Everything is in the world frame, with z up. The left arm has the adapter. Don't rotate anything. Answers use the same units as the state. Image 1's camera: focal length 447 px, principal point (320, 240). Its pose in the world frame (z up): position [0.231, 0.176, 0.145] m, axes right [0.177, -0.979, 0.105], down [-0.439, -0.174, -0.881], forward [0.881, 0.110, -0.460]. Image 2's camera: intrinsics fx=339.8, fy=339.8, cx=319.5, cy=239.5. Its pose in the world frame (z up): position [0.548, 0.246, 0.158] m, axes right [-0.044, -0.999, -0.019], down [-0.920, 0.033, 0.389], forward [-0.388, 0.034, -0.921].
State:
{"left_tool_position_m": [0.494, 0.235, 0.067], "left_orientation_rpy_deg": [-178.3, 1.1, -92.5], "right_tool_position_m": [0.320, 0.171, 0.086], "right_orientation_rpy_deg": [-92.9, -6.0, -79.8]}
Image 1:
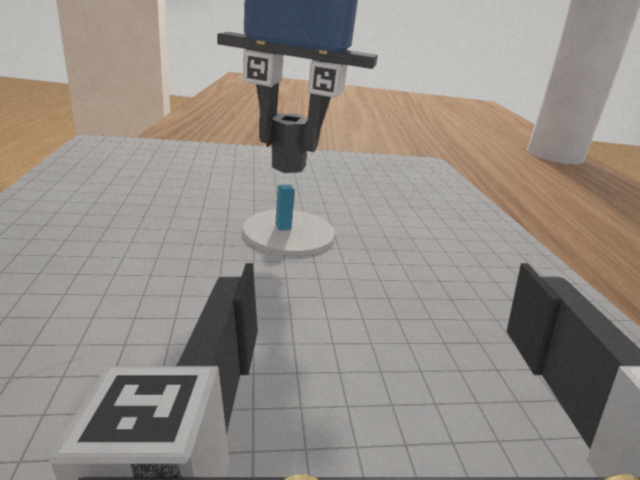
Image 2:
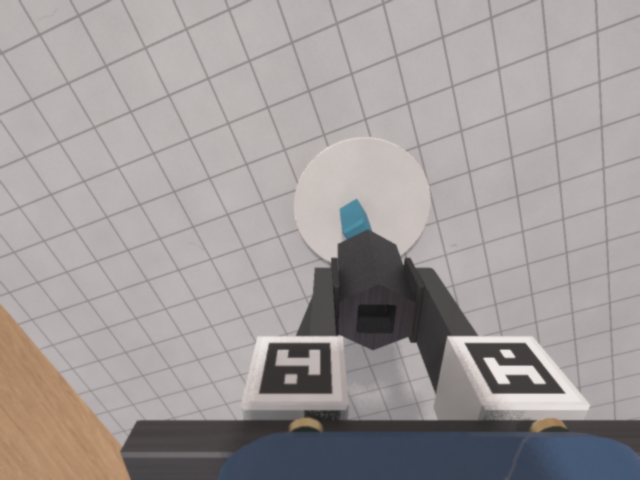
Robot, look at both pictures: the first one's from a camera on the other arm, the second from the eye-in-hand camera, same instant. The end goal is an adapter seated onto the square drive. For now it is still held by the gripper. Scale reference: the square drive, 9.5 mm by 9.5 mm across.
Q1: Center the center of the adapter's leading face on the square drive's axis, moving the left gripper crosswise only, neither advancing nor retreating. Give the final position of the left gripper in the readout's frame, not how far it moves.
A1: [0.496, 0.236, 0.067]
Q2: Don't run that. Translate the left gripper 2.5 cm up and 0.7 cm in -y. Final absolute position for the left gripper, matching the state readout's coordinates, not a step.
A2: [0.494, 0.228, 0.092]
